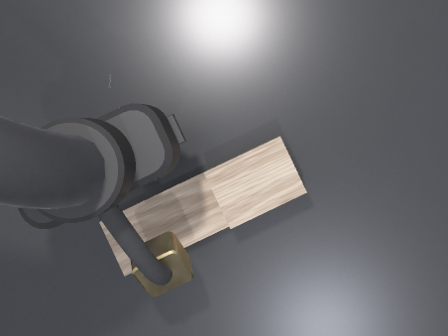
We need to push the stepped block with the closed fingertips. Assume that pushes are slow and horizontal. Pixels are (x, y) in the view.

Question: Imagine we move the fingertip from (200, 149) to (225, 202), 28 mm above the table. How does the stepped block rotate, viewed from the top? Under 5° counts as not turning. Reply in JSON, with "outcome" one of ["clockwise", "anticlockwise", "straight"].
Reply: {"outcome": "straight"}
